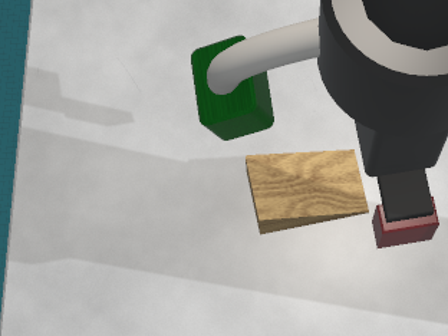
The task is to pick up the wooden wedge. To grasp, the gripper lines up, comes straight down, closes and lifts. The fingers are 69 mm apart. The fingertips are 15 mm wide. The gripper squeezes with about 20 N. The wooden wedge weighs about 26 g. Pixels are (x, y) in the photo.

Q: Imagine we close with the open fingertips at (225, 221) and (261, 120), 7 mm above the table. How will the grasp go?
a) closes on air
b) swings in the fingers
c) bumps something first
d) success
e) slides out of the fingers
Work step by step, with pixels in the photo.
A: Way in: clear.
The fingers overlap it by 21 mm from their tips.
They meet a corner or a slope.
That's too steep for friction to hold.
Answer: e
